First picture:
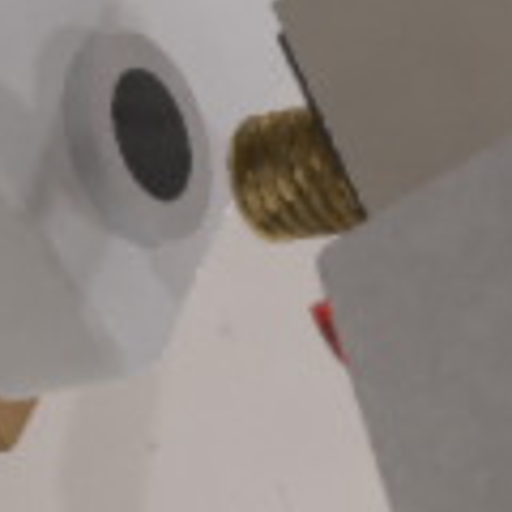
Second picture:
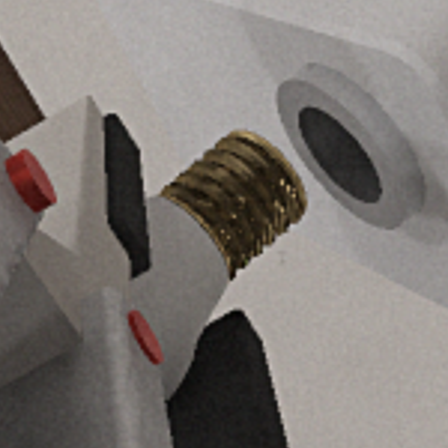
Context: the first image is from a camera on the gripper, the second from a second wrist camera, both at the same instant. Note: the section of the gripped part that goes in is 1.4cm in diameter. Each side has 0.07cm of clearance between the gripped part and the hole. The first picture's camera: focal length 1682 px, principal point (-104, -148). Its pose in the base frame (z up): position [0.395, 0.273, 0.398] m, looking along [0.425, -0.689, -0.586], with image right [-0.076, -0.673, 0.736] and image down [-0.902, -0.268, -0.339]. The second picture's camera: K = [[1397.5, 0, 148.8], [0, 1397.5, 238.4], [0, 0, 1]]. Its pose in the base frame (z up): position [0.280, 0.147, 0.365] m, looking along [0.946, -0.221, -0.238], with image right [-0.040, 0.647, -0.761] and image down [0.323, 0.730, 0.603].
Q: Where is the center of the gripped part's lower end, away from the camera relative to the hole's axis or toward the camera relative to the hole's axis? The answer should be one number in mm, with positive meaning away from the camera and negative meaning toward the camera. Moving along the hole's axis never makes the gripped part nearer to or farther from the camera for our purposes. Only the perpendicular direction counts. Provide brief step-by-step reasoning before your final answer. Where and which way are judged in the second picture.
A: The second picture: leading end at (268, 172), hole at (339, 155)
The first picture: leading end at (261, 179), hole at (152, 134)
Let g be the gap along the axis, d the offset away from the second picture's camera, and s the offset downward in the second picture
s ≈ -3.9 mm
In the second picture it looks 7.9 mm out along the axis: 0.93 g + 0.37 d = 7.9
In the first picture it looks 7.8 mm across the axis (down is positive): -0.87 d - 0.48 s = 7.8
Solving: g = 11.2 mm, d = -6.8 mm
Answer: -6.8
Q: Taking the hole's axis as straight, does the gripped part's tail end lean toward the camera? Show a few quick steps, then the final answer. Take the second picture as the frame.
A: If it were straight, the gripped part would be seen about 71° from end-on
It's seen about 65° from end-on
Its tail end leans 71 - 65 = 6° toward the camera, so its leading end points away from the camera
Answer: Yes
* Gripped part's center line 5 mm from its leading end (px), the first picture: (301, 172)
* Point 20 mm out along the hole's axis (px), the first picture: (309, 88)
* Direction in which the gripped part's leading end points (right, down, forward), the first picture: [-0.70, 0.27, 0.66]
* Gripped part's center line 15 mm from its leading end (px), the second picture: (180, 248)
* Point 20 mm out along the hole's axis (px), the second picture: (221, 250)
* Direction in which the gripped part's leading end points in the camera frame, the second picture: [0.72, -0.61, 0.34]
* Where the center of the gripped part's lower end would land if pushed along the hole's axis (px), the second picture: (335, 118)
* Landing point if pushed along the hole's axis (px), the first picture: (174, 202)
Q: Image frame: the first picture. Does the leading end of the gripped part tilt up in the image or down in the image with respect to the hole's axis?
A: Up
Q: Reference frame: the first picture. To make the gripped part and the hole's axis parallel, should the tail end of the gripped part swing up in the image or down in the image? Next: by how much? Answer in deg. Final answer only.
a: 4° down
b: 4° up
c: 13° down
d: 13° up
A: b
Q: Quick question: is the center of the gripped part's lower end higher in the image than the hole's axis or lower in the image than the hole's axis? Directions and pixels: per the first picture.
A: Lower
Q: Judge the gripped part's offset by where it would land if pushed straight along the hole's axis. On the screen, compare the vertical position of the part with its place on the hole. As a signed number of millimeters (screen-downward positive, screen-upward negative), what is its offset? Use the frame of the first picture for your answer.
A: +7.8 mm
